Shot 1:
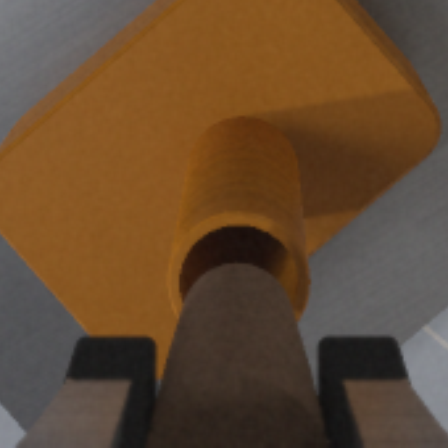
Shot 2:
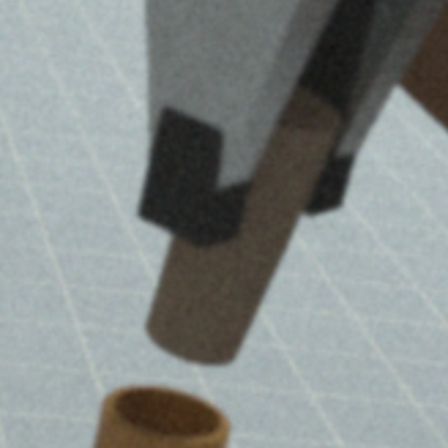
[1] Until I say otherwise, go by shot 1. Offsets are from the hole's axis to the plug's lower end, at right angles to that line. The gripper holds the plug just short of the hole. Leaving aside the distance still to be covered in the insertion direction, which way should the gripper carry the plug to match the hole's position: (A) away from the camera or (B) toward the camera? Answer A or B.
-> A

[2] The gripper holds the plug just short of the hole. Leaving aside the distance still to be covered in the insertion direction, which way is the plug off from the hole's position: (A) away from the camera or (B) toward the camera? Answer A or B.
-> B

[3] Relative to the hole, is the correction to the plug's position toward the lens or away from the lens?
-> Away from the lens

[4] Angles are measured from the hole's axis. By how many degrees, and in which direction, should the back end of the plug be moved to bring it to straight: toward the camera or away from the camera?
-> 8.8°, away from the camera

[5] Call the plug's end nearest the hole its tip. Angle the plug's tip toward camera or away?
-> toward
